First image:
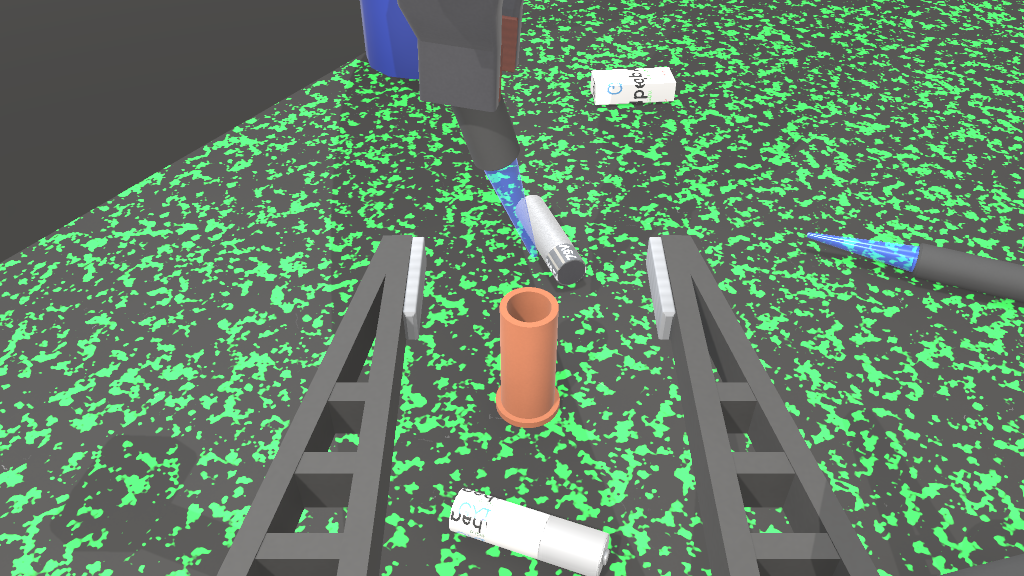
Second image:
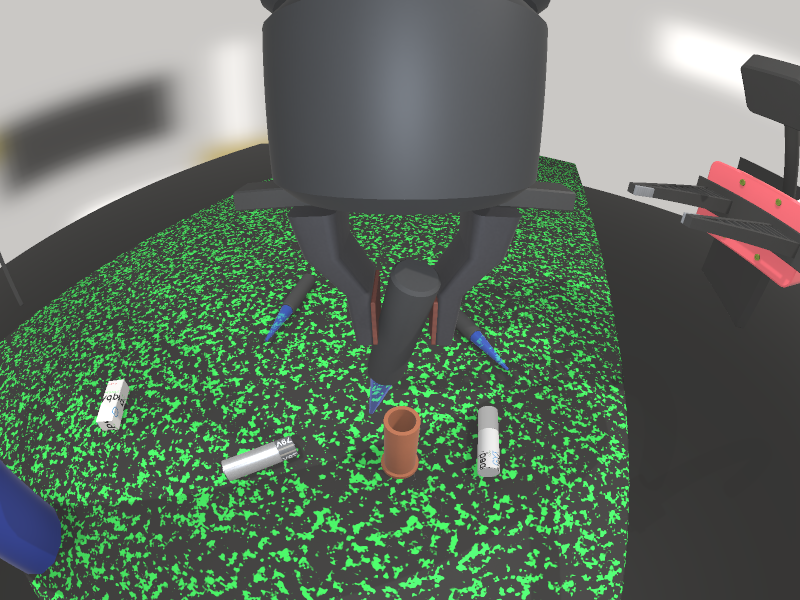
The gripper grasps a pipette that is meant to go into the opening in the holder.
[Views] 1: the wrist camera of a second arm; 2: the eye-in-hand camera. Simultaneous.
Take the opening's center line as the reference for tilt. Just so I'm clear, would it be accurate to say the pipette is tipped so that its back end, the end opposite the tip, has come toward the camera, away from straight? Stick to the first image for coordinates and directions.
Yes

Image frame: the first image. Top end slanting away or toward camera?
toward

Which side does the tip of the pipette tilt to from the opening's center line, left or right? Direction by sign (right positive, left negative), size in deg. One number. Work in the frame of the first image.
+15

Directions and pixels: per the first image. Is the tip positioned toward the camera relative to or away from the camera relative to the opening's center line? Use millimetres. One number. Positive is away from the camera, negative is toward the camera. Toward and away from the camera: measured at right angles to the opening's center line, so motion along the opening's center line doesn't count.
+16
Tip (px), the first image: [534, 255]
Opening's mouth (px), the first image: [529, 306]
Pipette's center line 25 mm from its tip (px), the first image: [515, 204]
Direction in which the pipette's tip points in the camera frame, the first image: [0.27, 0.64, 0.72]
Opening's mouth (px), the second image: [402, 420]
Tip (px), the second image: [371, 412]
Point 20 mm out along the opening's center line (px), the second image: [403, 397]
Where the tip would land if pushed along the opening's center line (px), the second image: [371, 421]
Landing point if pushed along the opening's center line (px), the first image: [533, 275]
